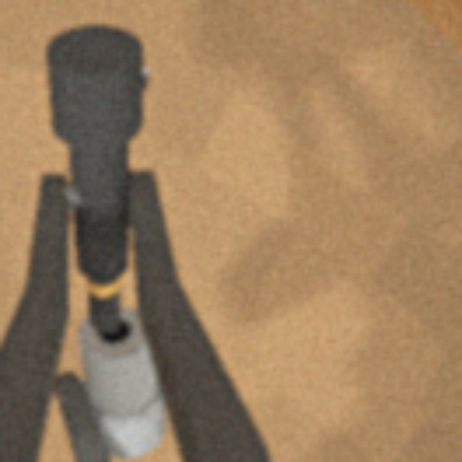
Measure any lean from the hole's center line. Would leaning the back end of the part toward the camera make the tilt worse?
Yes
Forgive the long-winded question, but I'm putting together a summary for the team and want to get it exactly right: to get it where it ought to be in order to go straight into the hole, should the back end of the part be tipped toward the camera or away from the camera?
Away
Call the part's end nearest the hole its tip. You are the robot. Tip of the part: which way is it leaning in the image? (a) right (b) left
b
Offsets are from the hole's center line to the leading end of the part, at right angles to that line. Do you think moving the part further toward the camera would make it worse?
Yes
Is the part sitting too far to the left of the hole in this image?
Yes
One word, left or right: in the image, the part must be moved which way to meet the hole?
right
